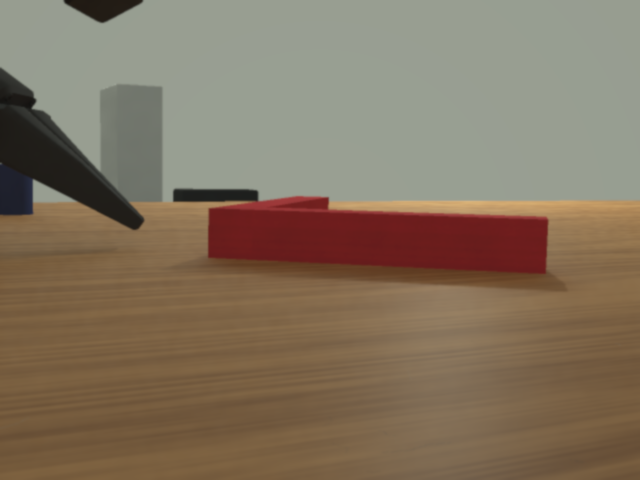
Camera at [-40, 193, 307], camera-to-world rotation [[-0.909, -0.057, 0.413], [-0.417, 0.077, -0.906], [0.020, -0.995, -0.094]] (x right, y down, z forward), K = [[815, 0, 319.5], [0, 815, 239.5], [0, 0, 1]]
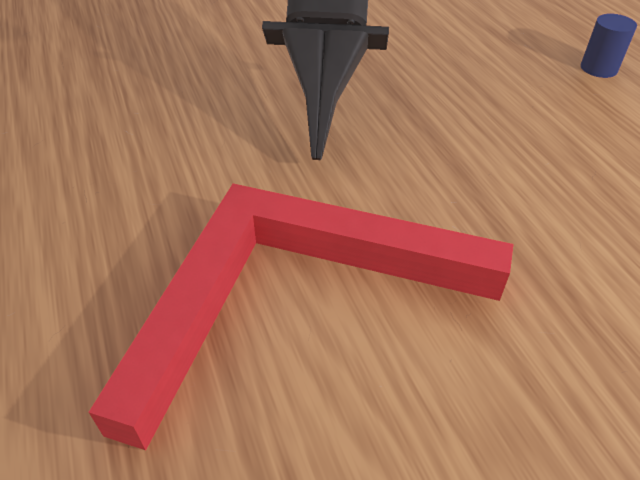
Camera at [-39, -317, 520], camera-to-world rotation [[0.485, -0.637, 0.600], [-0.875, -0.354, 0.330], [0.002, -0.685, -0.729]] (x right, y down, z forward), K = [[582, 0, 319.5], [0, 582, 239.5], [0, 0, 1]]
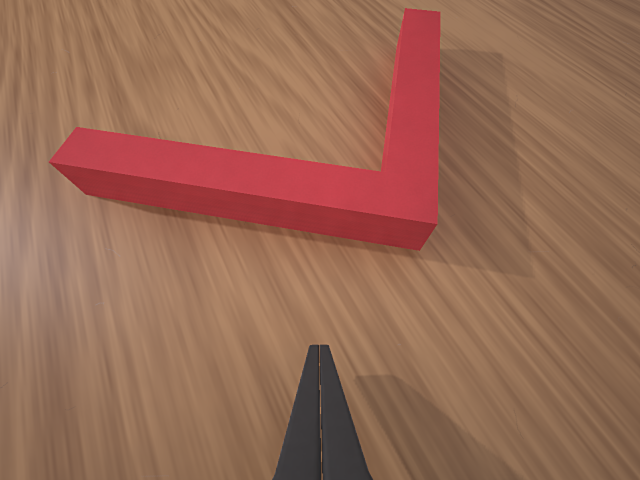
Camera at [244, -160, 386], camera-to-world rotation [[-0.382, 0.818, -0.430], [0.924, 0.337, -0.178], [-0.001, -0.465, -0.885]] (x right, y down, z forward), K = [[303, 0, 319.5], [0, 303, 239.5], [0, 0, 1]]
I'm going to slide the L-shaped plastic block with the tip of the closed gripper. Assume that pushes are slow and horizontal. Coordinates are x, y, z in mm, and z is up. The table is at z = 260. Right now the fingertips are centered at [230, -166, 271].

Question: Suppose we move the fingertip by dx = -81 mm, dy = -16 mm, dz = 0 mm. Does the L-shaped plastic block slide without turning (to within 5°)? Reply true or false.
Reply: false
